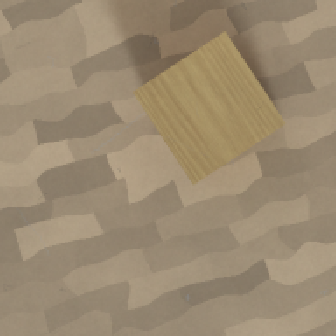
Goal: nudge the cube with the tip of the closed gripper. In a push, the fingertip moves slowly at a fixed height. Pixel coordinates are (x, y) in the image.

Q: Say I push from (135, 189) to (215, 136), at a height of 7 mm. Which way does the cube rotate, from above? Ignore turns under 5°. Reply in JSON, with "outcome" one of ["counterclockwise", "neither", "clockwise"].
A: {"outcome": "counterclockwise"}
